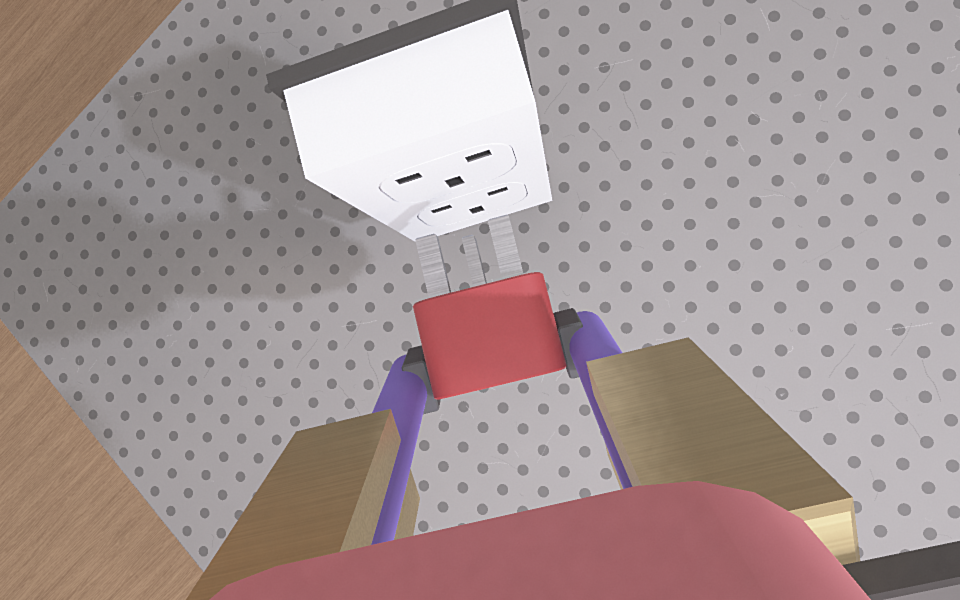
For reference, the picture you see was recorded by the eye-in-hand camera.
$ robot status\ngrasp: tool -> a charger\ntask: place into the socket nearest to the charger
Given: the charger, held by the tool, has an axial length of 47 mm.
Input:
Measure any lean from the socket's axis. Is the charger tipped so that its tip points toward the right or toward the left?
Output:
Its tip points toward the right.
